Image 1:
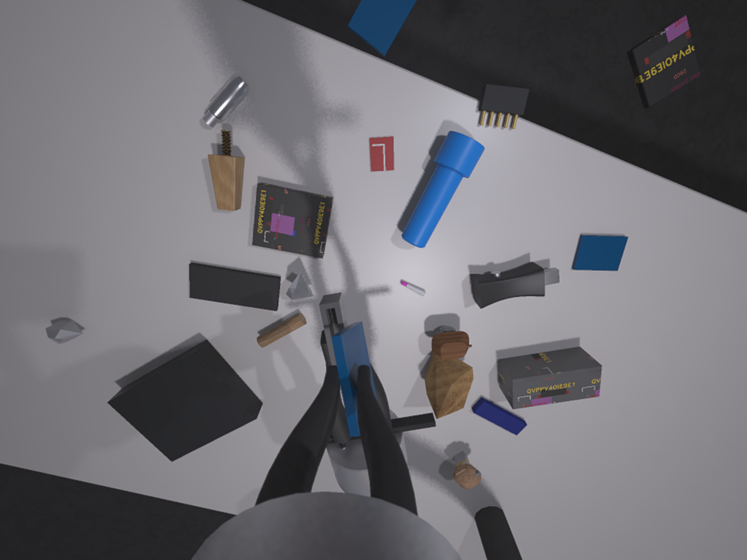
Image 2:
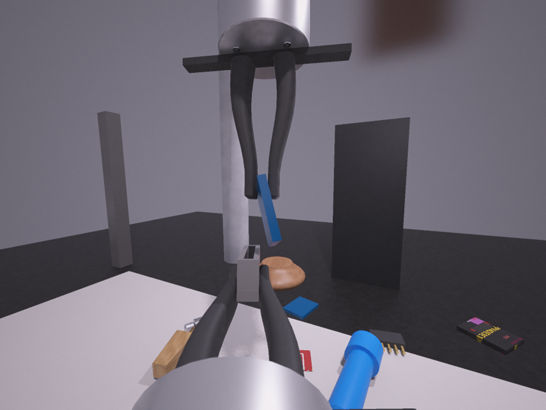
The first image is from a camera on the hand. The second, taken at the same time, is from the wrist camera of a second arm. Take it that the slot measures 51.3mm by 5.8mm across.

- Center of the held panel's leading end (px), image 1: (365, 362)
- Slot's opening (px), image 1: (338, 347)
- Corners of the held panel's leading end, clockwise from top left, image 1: (354, 322), (362, 321), (377, 402), (369, 403)
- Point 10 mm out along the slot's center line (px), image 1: (336, 353)
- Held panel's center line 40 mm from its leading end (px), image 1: (345, 386)
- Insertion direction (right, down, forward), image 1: [-0.01, -0.20, 0.98]
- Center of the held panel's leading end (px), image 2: (274, 244)
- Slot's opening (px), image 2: (250, 251)
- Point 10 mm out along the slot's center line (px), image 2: (250, 236)
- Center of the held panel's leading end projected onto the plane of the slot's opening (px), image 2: (274, 254)
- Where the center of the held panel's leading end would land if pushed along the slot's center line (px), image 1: (365, 357)

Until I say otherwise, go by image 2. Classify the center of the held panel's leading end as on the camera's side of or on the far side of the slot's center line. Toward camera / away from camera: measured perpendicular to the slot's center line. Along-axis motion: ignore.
Camera's side

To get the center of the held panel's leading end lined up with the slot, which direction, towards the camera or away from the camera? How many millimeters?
Away, 10 mm

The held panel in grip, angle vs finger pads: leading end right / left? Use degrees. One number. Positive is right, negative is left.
15

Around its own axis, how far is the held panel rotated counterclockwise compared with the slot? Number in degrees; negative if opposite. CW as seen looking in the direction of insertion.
2

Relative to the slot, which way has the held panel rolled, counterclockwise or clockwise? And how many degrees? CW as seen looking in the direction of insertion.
Counterclockwise, 2°

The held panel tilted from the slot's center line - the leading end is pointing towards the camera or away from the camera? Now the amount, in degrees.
Towards, 11°

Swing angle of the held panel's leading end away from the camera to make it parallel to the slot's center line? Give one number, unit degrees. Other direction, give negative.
11

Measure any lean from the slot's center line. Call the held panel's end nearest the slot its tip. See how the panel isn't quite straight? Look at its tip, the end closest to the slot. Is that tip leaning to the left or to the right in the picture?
Right

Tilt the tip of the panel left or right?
Left

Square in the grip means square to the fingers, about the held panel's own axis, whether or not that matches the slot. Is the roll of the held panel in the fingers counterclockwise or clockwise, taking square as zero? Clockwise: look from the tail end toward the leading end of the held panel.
Counterclockwise

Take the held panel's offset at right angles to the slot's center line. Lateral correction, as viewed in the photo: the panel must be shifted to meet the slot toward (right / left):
Left

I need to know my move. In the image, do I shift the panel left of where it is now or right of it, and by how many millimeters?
Left of it, 16 mm

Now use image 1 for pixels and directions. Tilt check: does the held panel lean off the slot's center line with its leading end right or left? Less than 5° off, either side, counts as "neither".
Right

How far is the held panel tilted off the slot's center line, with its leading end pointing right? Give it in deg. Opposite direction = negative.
16

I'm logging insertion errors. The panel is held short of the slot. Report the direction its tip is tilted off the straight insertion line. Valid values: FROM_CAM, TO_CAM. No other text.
FROM_CAM

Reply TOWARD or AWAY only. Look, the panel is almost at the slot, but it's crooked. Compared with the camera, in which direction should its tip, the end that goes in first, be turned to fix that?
TOWARD
